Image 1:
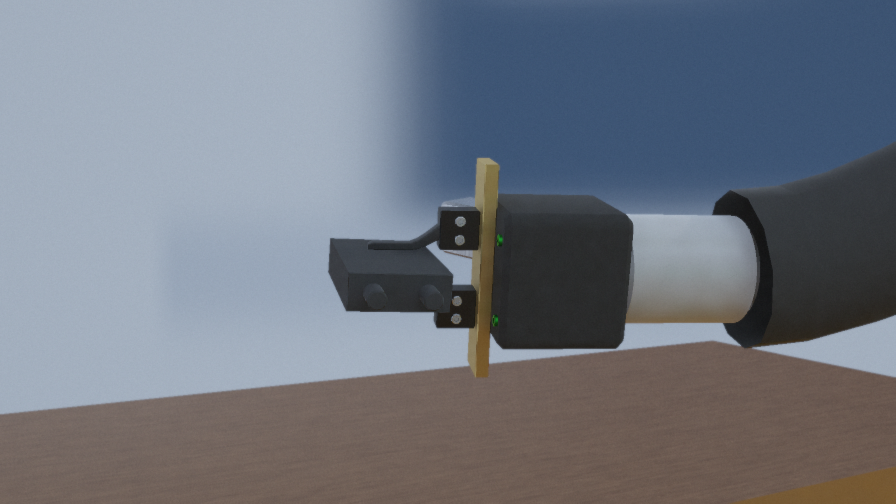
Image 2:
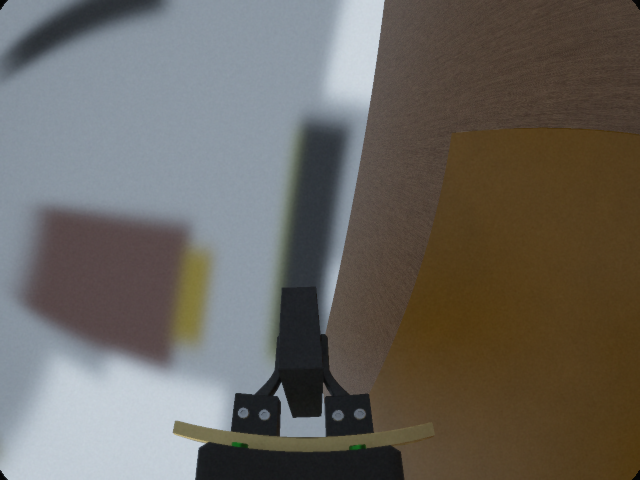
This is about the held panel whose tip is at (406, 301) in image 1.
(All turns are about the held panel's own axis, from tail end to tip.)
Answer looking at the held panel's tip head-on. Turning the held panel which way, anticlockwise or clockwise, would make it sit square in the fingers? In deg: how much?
anticlockwise, 3°
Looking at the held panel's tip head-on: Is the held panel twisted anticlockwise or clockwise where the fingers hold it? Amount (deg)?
clockwise, 3°
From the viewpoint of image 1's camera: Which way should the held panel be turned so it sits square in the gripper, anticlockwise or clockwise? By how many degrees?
anticlockwise, 3°
